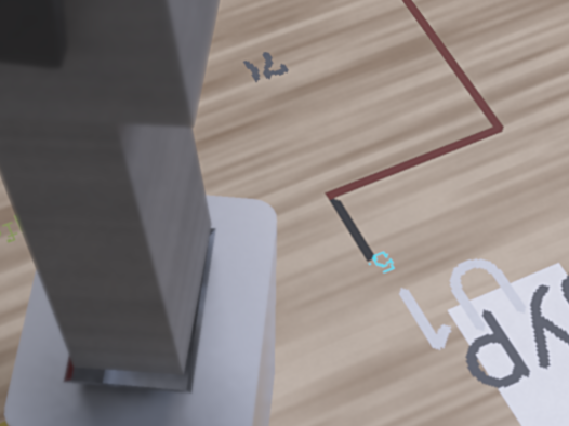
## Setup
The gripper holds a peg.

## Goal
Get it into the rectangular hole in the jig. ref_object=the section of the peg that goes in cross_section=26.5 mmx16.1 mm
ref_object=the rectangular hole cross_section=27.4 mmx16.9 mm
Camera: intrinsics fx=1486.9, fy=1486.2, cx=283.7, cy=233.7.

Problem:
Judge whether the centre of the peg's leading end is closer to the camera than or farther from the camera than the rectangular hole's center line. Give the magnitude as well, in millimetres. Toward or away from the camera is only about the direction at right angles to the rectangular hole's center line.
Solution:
Closer, 0.8 mm
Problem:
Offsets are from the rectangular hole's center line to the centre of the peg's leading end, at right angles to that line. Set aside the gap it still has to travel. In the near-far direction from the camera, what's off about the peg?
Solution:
It's too near the camera.
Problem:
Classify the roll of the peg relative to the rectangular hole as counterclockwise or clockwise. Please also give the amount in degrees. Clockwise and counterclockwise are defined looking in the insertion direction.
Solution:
Clockwise, 2°
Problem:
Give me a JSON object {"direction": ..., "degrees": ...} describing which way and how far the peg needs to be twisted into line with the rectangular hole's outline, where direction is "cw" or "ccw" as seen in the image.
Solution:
{"direction": "ccw", "degrees": 2}
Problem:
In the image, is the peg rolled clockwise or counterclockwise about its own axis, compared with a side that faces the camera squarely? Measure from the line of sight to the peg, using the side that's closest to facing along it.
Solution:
Clockwise
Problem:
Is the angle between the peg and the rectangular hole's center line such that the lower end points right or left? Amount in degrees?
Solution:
Right, 5°
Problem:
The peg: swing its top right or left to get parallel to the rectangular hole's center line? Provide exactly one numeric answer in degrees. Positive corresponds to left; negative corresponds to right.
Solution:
-5
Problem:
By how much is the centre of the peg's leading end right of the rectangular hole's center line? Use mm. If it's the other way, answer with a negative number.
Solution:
0.6
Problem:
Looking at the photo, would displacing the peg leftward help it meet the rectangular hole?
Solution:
Yes
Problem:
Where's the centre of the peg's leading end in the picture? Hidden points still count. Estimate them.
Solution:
[145, 297]
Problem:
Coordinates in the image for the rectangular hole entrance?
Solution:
[142, 302]
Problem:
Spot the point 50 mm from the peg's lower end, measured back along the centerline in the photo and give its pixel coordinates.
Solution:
[82, 73]
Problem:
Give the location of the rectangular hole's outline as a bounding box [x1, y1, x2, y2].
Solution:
[70, 223, 209, 387]
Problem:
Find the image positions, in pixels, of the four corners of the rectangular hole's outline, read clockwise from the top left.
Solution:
[101, 223], [209, 232], [186, 387], [70, 377]
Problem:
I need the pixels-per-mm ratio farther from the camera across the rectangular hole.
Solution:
5.6
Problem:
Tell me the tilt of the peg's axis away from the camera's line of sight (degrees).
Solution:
34°
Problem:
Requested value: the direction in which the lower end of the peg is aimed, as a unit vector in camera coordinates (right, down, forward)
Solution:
[0.08, 0.58, 0.81]
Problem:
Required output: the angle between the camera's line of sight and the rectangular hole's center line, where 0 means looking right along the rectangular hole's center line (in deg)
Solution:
32°
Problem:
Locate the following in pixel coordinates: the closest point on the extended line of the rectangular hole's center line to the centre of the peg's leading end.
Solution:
[141, 292]
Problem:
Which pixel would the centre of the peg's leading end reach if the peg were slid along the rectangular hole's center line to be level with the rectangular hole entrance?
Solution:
[146, 306]
